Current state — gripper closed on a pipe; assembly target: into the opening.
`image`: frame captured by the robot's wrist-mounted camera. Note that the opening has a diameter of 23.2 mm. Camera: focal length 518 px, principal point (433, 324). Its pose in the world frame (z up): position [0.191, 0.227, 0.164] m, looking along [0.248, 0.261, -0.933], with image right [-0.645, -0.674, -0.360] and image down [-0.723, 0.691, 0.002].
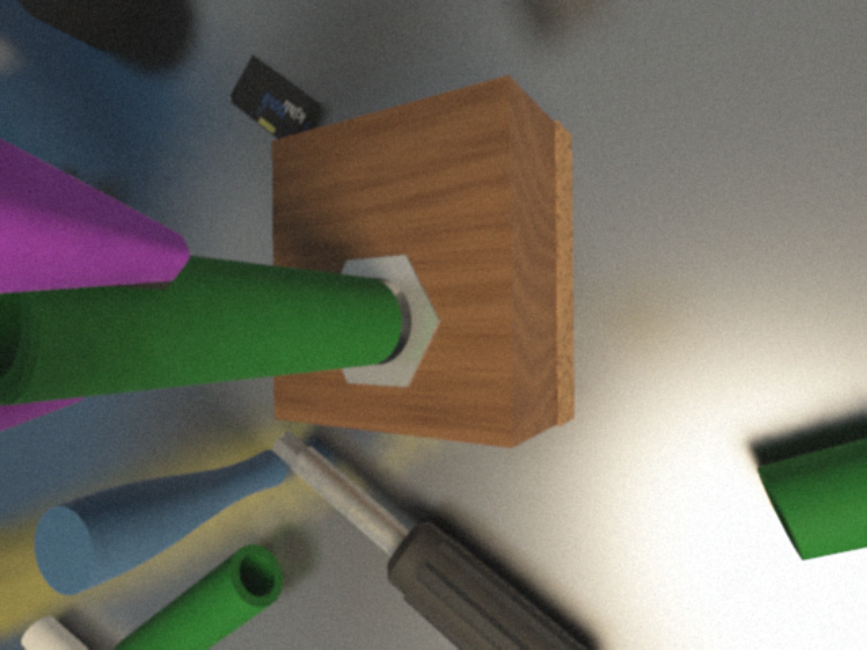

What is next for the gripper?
It's lined up and straight, so push it straight in.
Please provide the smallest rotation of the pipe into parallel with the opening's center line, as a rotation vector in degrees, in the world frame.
[0, 0, 0]
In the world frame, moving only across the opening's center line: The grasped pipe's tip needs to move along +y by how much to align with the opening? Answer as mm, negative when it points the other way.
0
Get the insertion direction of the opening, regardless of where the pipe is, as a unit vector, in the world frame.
[-0.12, -0.13, -0.98]
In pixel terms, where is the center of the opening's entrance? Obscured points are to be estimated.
(375, 321)
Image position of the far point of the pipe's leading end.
(331, 321)
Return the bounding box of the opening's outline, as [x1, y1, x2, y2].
[342, 277, 411, 364]
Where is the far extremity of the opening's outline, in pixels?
(342, 321)
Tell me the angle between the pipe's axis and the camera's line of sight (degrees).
38.9 degrees
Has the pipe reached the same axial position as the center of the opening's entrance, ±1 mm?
no
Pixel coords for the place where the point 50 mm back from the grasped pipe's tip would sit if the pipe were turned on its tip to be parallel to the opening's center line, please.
(184, 320)
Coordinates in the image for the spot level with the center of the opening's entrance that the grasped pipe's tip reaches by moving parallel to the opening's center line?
(375, 321)
